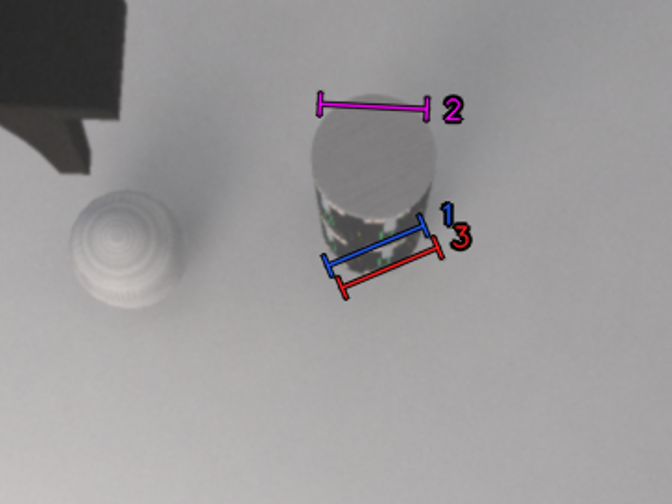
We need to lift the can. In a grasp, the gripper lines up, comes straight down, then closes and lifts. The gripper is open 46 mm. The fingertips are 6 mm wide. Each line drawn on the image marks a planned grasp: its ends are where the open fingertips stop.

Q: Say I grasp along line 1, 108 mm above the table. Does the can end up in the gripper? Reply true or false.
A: false
